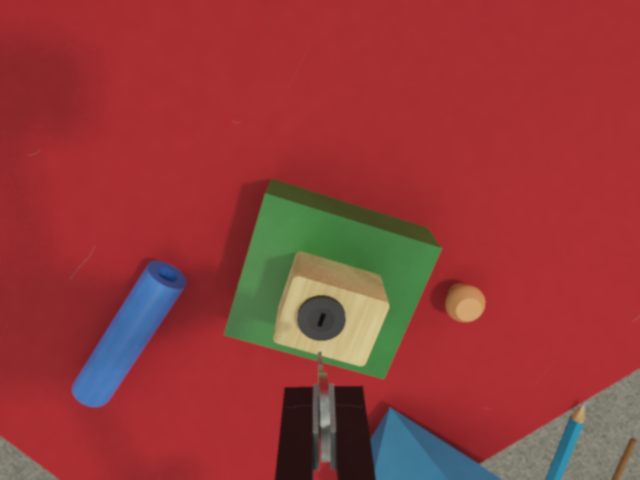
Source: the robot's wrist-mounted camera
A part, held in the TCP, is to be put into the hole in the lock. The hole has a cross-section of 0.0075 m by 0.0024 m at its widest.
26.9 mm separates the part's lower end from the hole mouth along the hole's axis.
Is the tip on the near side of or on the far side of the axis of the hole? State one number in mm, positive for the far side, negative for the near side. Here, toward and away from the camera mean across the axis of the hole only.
1
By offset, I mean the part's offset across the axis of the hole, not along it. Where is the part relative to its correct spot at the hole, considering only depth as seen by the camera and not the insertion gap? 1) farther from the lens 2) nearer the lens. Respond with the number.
1
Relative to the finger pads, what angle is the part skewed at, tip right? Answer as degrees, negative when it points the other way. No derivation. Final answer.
-2
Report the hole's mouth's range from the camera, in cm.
22.8 cm
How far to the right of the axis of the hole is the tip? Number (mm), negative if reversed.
-1
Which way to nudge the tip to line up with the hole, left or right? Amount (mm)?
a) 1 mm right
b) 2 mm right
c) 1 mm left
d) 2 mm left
a
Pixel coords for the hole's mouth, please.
(321, 320)
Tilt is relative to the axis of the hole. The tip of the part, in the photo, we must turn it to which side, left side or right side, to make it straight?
right
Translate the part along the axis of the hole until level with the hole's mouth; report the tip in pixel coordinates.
(319, 321)
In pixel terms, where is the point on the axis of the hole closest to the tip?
(321, 352)
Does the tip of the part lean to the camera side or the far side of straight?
It leans to the far side, by 6°.
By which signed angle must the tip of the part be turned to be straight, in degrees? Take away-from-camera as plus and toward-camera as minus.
-6°
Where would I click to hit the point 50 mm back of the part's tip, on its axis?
(324, 429)
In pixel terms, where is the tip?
(319, 354)
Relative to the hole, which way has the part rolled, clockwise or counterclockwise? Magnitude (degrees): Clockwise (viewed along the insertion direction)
Counterclockwise, 19 degrees
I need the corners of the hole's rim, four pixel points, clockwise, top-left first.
(321, 312), (326, 314), (321, 327), (316, 326)
